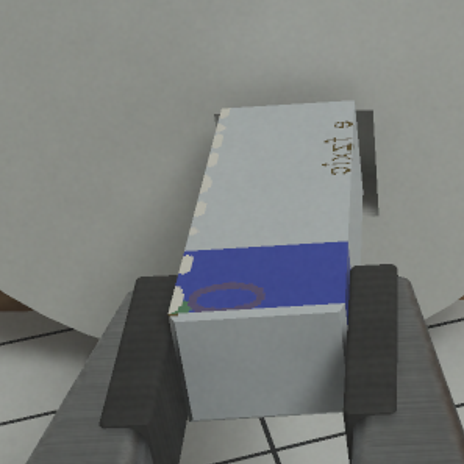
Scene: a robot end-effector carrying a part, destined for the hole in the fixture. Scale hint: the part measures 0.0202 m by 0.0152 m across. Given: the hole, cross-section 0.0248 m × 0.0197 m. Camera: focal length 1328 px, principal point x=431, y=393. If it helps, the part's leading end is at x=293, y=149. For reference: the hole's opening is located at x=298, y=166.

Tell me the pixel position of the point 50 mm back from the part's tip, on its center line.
x=271, y=314
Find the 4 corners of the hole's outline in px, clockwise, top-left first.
x=214, y=113, x=373, y=109, x=378, y=216, x=229, y=220
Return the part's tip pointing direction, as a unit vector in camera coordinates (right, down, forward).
[-0.03, -0.56, 0.83]
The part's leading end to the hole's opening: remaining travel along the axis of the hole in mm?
4 mm
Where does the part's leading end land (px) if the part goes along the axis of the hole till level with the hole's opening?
x=295, y=134
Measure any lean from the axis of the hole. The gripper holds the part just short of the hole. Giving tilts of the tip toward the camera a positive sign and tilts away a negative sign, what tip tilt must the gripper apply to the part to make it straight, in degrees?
+6°
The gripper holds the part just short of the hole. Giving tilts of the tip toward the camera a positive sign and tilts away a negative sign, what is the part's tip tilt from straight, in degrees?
-6°
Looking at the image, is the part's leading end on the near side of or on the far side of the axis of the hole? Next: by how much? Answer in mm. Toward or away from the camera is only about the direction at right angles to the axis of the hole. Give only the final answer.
near side, 6 mm
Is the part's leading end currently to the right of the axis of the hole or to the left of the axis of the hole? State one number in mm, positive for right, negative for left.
-1
